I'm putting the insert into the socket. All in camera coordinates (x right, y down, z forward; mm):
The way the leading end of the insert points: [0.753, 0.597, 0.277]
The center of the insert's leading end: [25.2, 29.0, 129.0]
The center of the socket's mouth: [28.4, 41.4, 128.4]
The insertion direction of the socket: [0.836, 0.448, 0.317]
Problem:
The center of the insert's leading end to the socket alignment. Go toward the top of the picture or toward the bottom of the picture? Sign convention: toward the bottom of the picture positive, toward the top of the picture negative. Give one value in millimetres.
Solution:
+10

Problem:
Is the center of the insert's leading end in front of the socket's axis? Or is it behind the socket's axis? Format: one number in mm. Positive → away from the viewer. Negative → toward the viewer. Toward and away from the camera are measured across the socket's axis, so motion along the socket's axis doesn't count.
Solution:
+2

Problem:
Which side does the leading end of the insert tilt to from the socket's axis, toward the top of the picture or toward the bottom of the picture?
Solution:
Down

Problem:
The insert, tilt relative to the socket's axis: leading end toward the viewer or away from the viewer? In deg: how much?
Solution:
0 degrees
